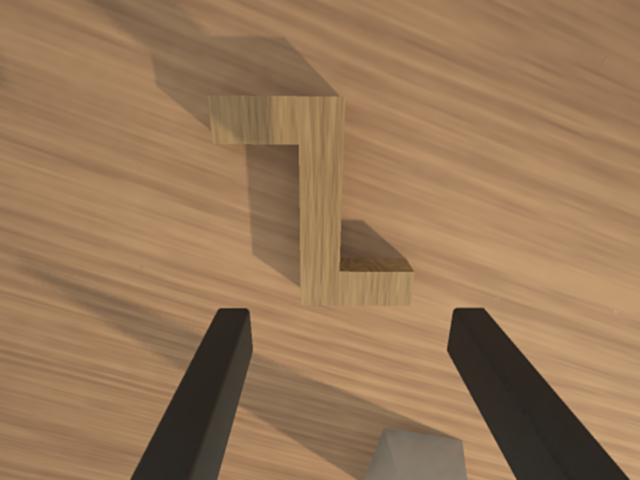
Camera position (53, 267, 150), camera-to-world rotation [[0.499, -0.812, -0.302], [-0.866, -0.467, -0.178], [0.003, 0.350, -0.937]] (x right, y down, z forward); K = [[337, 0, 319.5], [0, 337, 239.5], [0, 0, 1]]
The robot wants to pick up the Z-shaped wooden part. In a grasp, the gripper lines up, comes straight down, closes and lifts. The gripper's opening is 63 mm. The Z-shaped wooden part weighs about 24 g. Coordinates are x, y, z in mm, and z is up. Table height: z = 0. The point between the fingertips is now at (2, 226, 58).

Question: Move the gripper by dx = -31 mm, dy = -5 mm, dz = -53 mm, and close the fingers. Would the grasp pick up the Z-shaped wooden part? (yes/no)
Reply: no
